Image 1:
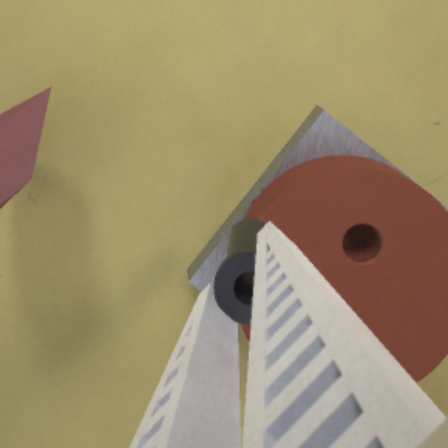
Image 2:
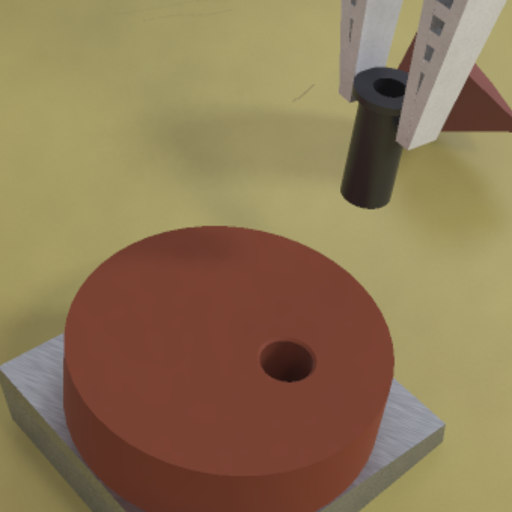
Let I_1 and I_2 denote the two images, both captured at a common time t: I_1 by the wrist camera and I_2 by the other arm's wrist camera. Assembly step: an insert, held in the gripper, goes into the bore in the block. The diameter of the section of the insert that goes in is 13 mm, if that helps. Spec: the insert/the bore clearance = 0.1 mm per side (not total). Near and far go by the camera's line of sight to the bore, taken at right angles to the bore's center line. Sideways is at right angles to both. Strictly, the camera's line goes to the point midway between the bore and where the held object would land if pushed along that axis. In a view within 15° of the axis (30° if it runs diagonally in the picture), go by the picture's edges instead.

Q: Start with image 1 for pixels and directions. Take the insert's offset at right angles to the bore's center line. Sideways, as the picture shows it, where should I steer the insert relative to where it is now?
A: Further right

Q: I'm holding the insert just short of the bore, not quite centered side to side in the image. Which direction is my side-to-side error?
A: Leftward.

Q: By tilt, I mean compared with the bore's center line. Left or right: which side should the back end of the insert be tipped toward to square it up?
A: Right

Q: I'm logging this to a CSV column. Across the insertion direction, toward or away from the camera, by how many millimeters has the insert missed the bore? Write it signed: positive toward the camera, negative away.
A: 25.5

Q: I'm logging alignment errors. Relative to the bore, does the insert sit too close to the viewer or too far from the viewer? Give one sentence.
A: It sits too close to the viewer.
